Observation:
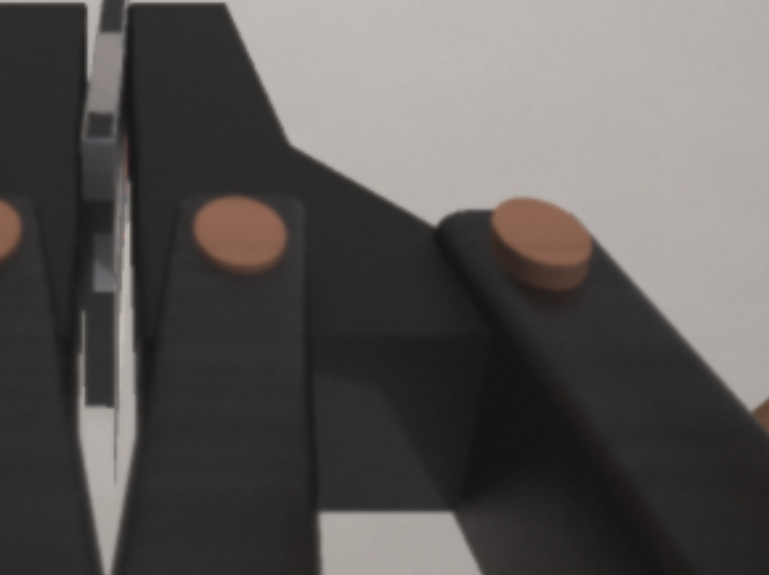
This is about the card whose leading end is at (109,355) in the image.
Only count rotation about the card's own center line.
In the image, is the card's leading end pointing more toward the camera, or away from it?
away
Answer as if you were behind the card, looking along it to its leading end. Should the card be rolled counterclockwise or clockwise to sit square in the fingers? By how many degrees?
4° counterclockwise
